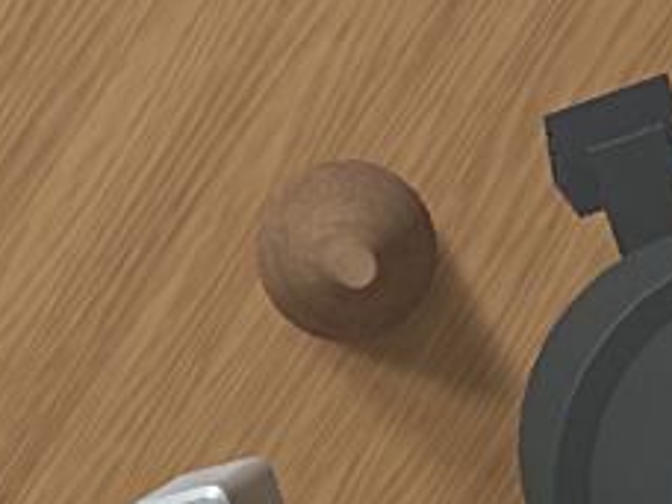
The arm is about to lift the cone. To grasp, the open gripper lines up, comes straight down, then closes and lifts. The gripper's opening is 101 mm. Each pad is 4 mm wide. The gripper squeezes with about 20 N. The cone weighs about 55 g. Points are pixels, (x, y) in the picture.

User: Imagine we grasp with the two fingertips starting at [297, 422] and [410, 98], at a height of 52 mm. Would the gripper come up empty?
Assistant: No.
